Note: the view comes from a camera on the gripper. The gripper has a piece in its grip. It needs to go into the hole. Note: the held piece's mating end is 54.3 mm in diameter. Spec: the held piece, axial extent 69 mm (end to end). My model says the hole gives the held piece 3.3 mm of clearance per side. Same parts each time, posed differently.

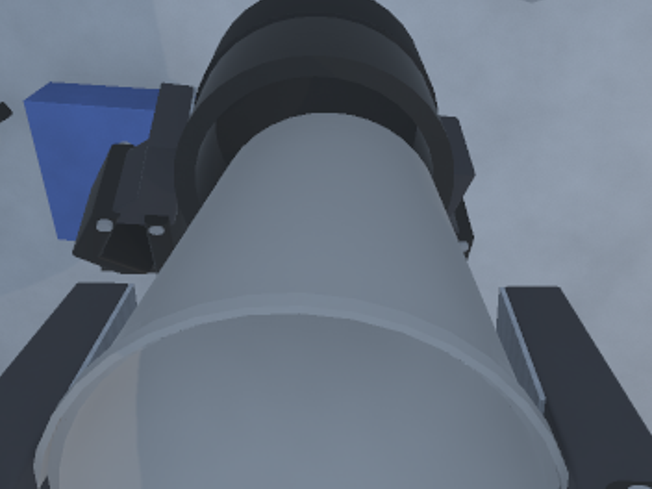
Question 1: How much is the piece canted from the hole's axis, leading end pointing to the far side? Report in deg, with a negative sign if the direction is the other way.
5.7
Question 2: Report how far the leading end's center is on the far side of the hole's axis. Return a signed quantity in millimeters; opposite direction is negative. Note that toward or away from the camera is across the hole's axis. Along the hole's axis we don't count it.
3.5
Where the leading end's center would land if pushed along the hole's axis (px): [327, 195]

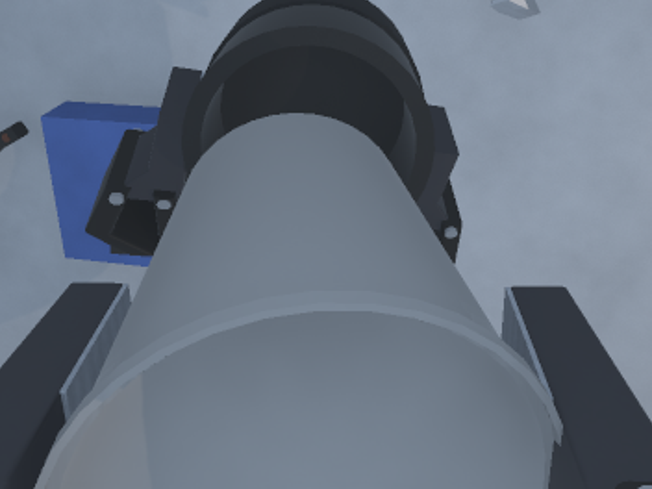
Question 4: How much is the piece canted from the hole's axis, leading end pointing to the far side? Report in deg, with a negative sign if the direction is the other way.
0.8
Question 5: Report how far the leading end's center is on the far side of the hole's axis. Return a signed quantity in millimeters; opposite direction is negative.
6.8
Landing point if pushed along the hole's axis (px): [299, 169]

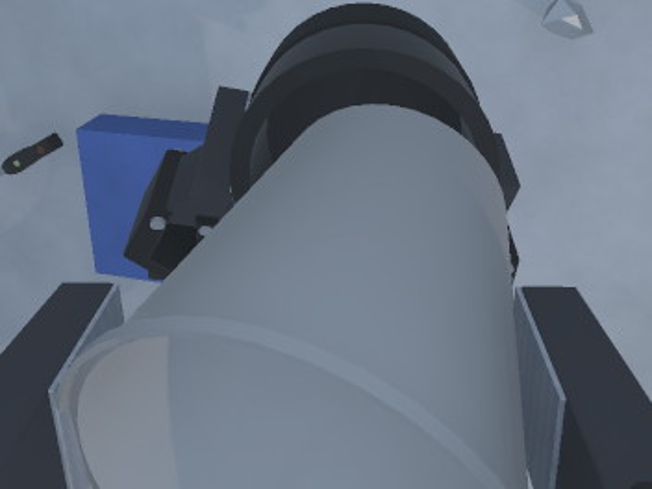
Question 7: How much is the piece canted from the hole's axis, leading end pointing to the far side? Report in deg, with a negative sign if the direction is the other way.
-6.0
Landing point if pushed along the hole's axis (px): [386, 178]

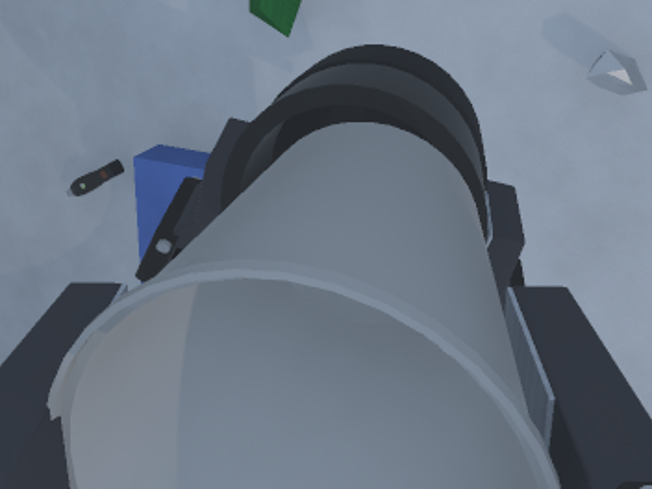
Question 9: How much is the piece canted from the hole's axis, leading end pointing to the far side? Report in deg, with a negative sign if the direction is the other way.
-2.2
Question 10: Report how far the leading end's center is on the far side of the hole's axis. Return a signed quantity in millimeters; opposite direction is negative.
-4.2
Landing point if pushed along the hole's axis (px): [371, 210]

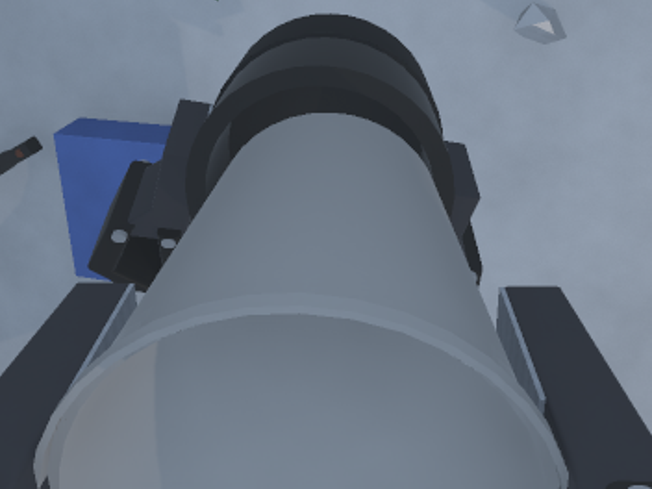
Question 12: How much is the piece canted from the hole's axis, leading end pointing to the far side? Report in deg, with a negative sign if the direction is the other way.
-0.7
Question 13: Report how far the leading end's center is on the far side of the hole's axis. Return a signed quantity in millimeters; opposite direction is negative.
-1.1
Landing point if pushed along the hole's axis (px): [330, 191]

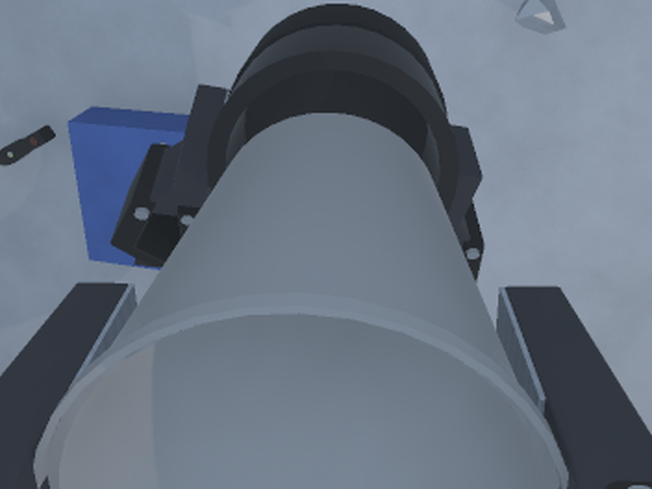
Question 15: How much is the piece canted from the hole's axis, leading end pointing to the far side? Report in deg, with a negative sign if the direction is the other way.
0.0
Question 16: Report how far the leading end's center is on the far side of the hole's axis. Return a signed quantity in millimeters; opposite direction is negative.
0.0
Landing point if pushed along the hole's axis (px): [332, 171]
